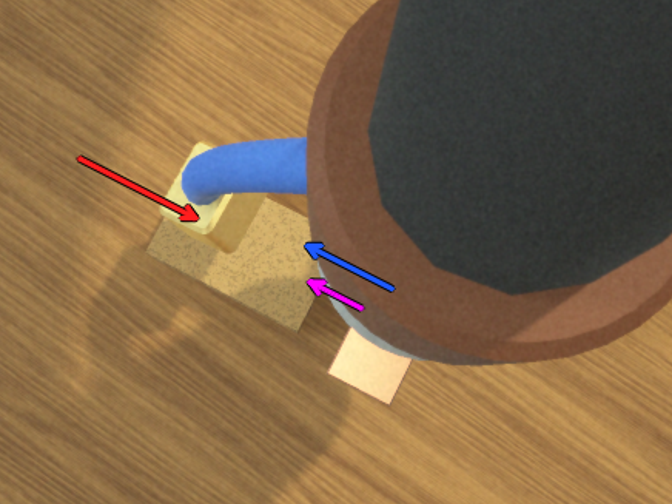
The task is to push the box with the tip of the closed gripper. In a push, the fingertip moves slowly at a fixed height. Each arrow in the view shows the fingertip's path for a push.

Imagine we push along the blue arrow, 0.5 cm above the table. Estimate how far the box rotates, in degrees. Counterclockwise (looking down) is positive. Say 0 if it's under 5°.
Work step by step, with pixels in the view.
The push goes from (392, 288) to (307, 245).
In the view, it goes mostly left.
The center of mass is at (247, 249).
The push's line passes above the center of mass.
Pushing left, above the center of mass, turns it counterclockwise.
Answer: 7
